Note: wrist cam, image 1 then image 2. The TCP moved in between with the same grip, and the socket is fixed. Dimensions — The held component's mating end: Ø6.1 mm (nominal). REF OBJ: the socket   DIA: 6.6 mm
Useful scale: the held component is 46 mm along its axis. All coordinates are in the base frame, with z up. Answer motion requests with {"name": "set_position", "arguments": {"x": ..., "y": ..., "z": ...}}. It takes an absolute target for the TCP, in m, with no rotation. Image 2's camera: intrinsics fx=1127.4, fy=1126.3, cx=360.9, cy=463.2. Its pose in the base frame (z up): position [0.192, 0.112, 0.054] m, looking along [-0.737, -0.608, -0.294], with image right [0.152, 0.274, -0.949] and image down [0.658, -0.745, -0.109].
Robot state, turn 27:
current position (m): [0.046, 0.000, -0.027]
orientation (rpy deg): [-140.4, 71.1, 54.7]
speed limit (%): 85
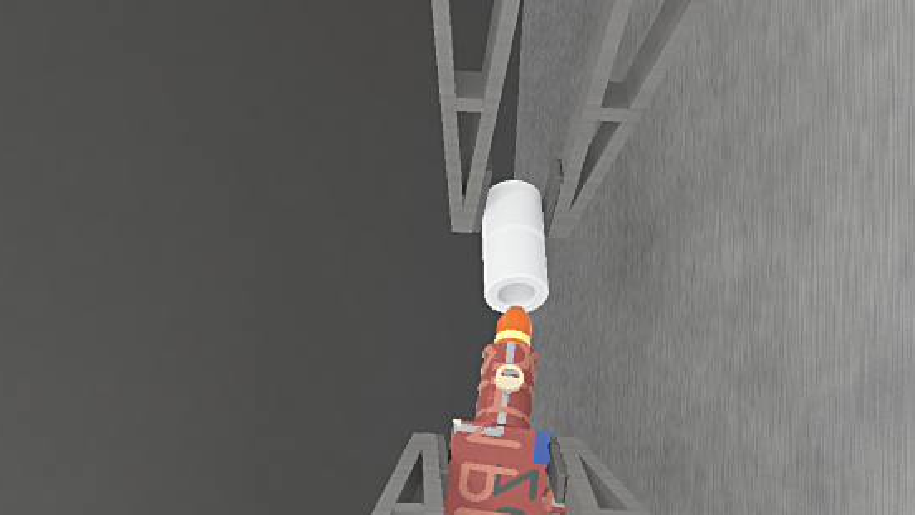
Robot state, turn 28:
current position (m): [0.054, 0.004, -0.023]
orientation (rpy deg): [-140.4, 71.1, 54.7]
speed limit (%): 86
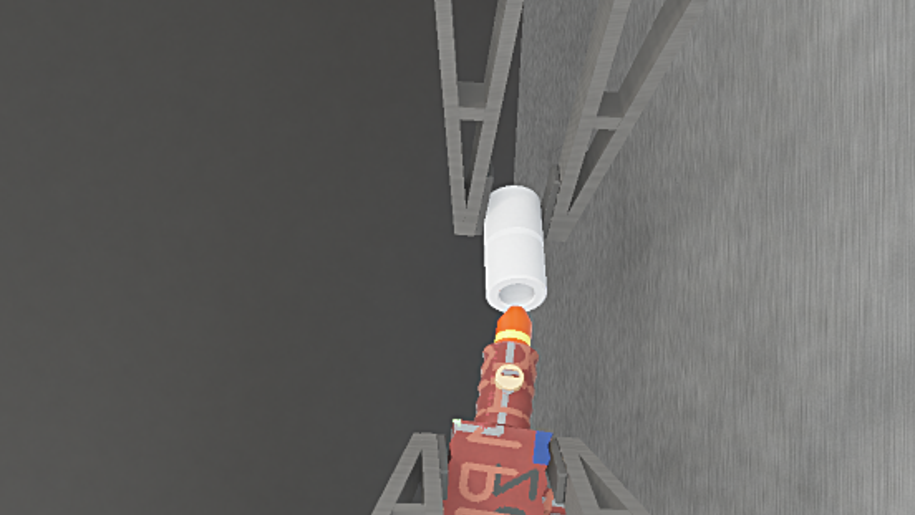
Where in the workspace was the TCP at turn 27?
[0.046, 0.000, -0.027]
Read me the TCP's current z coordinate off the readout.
-0.023 m
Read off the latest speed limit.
86%
